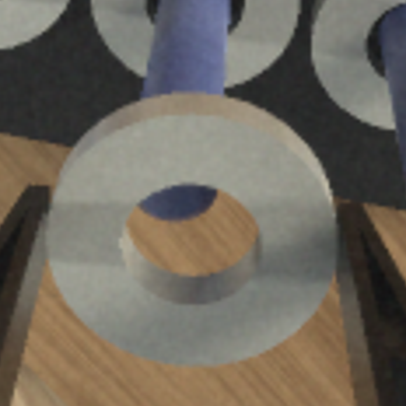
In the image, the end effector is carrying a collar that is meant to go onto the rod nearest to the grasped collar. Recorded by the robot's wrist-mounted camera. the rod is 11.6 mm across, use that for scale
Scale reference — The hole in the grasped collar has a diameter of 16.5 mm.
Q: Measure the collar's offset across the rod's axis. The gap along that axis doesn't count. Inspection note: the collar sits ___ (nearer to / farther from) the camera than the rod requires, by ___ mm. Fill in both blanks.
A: Farther from, 1.3 mm
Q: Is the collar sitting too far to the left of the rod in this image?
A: No
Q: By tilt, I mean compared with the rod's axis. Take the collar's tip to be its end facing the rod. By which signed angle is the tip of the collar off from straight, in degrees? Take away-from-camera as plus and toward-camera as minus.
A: +7°
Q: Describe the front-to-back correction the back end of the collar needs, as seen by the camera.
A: Leaning away from the camera
